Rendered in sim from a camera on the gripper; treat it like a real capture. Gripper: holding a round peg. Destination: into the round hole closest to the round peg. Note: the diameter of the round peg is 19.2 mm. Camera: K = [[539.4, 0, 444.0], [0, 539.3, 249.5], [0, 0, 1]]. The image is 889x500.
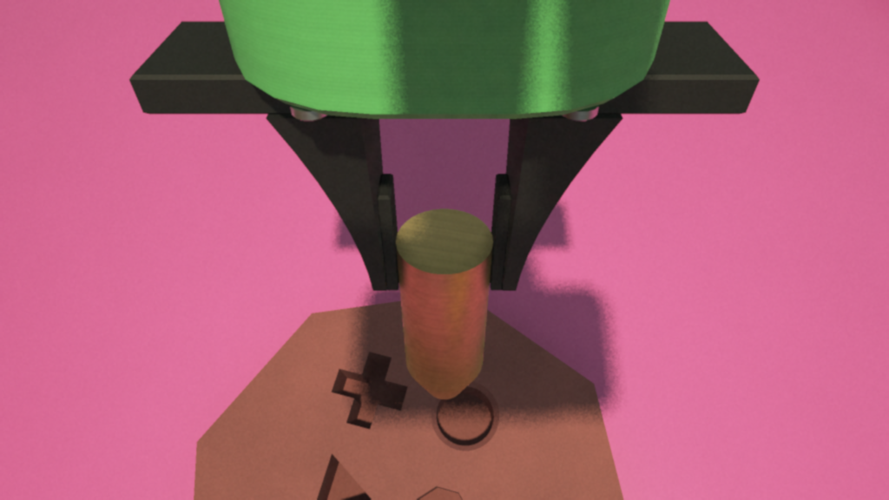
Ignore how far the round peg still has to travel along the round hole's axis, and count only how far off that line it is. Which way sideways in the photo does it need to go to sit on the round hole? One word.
right
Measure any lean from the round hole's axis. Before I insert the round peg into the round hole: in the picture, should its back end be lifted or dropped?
Dropped
